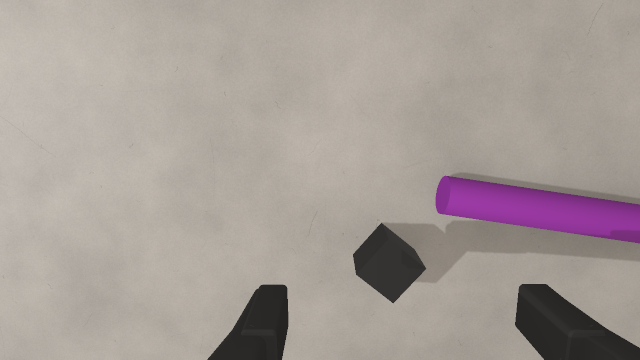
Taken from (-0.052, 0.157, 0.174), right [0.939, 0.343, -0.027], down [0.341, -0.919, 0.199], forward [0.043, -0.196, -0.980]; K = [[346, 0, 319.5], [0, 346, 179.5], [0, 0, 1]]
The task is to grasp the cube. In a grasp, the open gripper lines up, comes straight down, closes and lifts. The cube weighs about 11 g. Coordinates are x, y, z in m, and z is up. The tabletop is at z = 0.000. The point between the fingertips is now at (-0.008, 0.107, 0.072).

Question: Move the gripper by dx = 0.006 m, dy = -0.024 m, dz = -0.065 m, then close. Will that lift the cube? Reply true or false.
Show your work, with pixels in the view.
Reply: Open fingertips: (299, 279) and (439, 279)
Their height above the table: 0.007 m
Way in: clear.
The fingers overlap it by 0.017 m from their tips.
They only catch its edge, so the first finger pushes it aside.
Answer: false

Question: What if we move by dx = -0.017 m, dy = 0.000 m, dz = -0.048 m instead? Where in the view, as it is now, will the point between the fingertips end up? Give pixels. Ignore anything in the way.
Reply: (344, 235)

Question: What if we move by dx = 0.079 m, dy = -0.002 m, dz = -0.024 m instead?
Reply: (571, 341)

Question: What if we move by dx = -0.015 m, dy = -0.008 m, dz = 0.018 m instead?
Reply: (353, 348)

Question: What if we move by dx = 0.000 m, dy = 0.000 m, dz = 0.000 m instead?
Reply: (400, 305)
